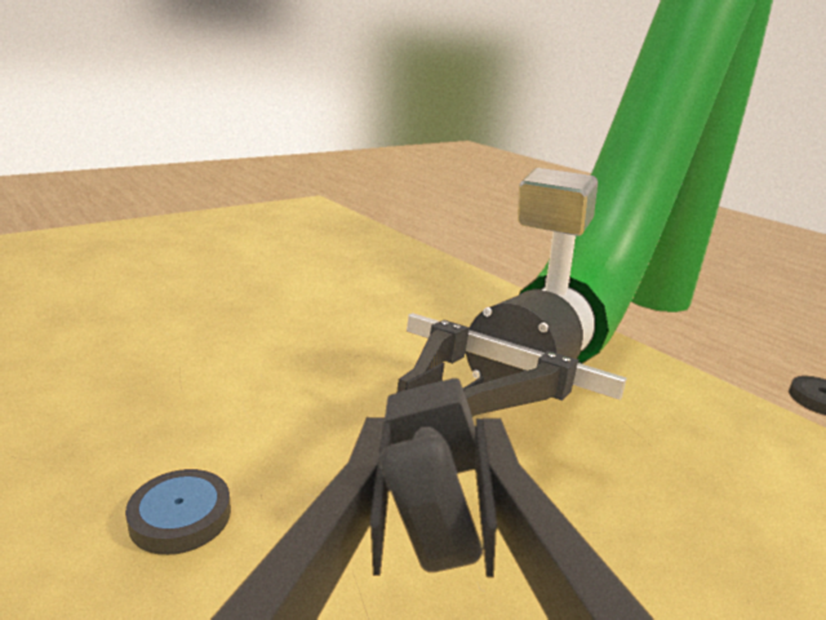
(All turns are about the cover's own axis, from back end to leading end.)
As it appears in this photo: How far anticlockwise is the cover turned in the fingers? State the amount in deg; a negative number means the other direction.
17.0
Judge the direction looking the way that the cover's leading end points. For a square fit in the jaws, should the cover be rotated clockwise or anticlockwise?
Clockwise
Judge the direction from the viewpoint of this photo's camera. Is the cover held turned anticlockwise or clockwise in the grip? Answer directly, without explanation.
Anticlockwise
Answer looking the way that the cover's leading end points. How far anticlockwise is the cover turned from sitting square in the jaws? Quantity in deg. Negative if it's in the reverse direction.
17.0
